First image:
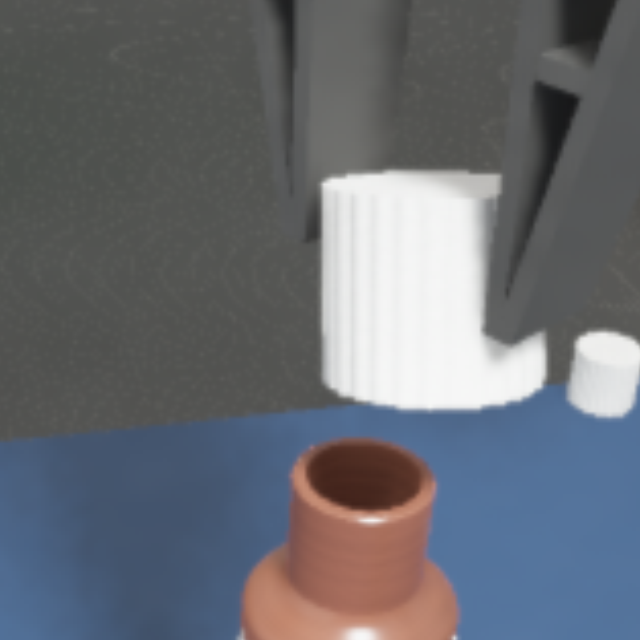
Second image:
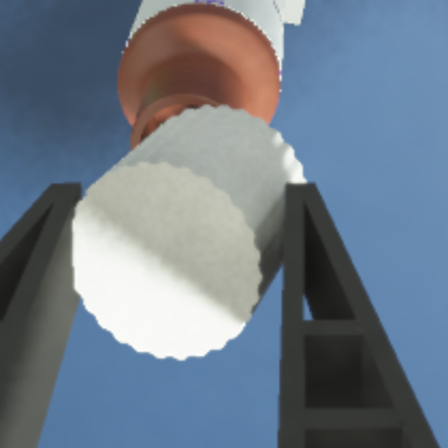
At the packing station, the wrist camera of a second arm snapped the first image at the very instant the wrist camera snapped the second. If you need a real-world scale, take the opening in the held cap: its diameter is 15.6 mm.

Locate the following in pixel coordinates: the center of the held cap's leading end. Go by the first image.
(432, 377)
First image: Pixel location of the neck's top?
(364, 475)
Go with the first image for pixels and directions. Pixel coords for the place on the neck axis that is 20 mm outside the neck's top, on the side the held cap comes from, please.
(382, 308)
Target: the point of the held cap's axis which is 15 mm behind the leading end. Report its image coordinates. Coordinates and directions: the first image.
(435, 225)
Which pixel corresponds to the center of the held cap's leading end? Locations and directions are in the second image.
(221, 191)
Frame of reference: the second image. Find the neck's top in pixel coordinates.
(186, 146)
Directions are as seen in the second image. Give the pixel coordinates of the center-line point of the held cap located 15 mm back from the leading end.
(176, 245)
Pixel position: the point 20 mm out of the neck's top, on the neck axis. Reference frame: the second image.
(168, 233)
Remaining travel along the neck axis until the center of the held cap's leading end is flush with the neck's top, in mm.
14.1 mm
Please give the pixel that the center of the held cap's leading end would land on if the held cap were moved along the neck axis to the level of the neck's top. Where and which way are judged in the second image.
(229, 133)
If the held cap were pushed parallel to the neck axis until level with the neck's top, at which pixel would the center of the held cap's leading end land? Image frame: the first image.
(417, 493)
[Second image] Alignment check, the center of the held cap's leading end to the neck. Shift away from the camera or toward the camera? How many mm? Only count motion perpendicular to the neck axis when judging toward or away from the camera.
away, 2.9 mm
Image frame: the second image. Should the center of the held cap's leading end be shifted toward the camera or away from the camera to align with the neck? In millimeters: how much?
away, 2.9 mm
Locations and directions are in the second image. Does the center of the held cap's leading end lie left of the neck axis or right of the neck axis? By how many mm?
right, 5.3 mm
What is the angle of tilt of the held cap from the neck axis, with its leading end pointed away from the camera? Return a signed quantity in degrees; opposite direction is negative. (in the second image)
6
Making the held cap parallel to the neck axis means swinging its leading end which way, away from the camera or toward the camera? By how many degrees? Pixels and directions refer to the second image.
toward, 6°
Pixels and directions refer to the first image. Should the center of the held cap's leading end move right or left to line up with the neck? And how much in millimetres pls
left, 5.7 mm
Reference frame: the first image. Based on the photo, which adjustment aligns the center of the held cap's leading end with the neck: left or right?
left
